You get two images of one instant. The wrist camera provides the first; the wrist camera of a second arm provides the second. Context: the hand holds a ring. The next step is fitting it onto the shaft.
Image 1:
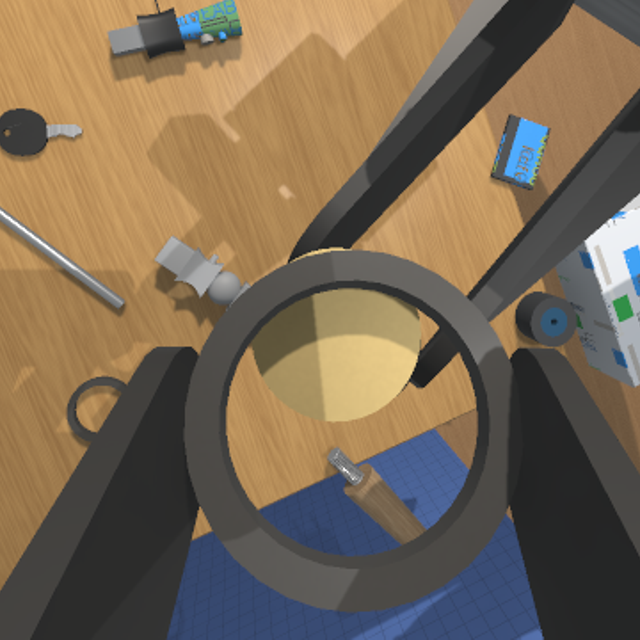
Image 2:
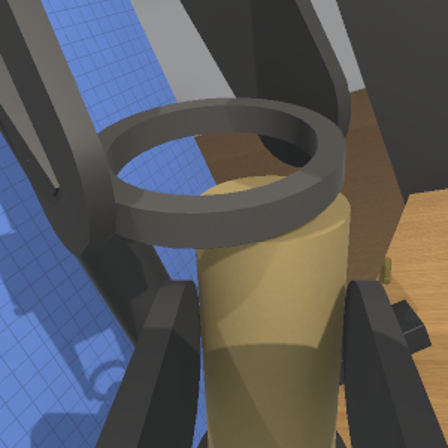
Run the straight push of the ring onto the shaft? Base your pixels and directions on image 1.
Not yet. Tilt the ring's tail end 6° left and 4° toward the bottom of the picture, pivoting on its leading end. Move the ring 9.7 mm toward the top of the picture. Then slide it straight on.
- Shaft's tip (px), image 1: [335, 331]
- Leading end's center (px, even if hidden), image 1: [352, 412]
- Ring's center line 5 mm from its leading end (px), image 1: [355, 413]
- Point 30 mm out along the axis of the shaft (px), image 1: [302, 315]
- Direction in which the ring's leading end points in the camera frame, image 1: [-0.03, 0.32, 0.95]
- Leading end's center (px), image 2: [217, 172]
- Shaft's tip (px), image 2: [271, 203]
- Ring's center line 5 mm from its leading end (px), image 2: [214, 142]
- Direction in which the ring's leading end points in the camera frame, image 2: [0.03, 0.88, 0.47]
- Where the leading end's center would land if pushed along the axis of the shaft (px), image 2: [217, 188]
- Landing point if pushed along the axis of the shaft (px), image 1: [353, 410]
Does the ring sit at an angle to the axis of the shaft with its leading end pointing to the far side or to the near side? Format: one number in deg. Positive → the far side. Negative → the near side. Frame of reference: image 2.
7
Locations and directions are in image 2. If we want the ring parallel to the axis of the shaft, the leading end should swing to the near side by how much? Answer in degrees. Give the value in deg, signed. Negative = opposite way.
7
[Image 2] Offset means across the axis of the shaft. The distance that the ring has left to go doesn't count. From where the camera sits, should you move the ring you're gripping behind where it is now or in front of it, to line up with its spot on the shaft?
In front
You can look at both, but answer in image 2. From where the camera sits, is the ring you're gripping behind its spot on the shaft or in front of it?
Behind
